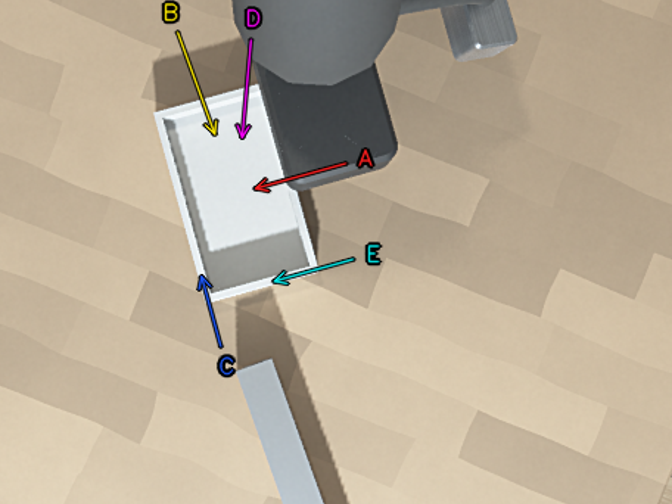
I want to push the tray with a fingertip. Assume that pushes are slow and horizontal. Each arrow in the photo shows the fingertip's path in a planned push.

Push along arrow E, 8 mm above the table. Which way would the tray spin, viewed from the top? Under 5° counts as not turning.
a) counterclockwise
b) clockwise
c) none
b
